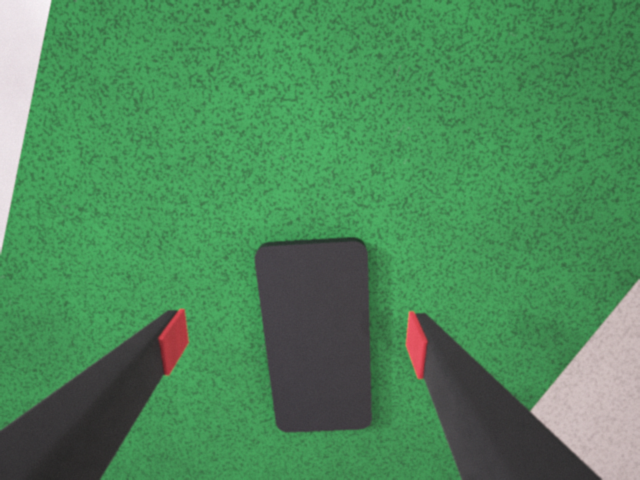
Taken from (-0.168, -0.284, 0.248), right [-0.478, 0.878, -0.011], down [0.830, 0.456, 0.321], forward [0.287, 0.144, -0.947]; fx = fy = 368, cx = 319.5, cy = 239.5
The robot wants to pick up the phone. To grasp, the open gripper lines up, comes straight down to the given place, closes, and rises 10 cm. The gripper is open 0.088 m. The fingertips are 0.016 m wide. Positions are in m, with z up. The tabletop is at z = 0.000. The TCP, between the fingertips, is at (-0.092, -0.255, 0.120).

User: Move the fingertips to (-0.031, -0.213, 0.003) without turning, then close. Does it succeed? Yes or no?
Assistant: Yes

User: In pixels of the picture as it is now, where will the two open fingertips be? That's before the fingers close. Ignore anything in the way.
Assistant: (261, 326) and (376, 328)

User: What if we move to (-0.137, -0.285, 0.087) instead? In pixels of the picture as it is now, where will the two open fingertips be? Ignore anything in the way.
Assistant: (188, 178) and (388, 180)

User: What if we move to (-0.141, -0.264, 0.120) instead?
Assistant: (215, 210) and (461, 212)

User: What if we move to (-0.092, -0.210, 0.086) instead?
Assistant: (292, 326) and (466, 328)

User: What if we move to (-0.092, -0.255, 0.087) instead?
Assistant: (211, 288) and (392, 290)

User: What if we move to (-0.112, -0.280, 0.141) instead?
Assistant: (115, 279) and (388, 282)

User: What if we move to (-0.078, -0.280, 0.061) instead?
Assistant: (173, 267) and (332, 269)

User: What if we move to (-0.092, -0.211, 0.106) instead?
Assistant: (288, 350) and (483, 352)

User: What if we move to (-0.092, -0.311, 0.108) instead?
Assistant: (69, 251) and (284, 254)
